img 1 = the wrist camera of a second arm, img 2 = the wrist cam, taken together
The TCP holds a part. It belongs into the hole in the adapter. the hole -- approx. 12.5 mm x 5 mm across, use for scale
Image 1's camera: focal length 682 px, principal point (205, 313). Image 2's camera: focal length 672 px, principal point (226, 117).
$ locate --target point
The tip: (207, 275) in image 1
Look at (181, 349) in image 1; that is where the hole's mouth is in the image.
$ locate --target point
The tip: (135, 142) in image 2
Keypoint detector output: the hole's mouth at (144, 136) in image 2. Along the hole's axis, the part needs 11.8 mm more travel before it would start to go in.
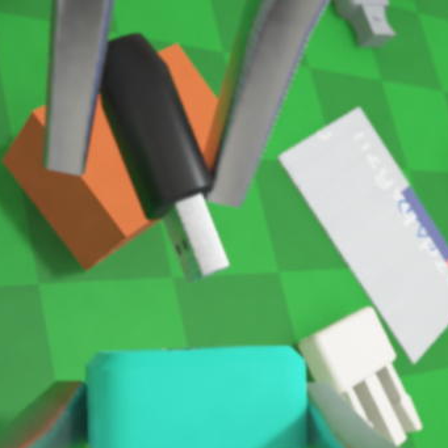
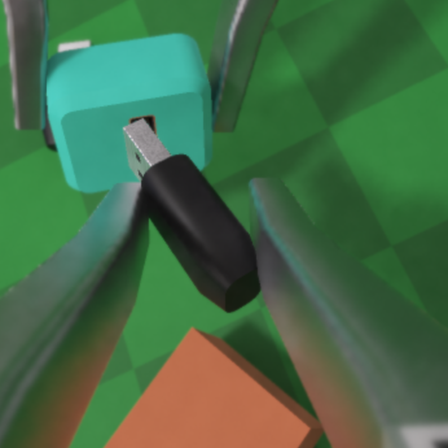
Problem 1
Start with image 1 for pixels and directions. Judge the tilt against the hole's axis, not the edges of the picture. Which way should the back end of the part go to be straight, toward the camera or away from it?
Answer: Away from the camera, by 3.6°.
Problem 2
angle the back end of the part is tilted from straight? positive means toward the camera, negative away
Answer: +3.6°
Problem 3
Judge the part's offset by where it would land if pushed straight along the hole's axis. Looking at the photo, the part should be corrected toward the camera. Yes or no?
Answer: No
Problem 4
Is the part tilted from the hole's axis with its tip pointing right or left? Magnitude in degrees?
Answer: right, 19.5 degrees
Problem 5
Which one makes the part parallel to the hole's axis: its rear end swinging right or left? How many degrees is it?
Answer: right, 19.5 degrees
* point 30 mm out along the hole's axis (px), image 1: (175, 180)
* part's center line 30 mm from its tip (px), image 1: (138, 99)
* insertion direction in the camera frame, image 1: [0.03, 1.00, -0.04]
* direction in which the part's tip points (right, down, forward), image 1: [0.36, 0.93, 0.03]
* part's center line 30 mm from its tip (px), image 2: (217, 254)
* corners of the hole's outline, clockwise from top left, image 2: (130, 119), (153, 115), (157, 152), (135, 156)
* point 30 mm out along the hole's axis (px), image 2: (167, 250)
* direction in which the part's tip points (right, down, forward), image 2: [-0.54, -0.62, 0.56]
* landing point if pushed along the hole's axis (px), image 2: (127, 100)
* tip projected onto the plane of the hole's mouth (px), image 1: (210, 349)
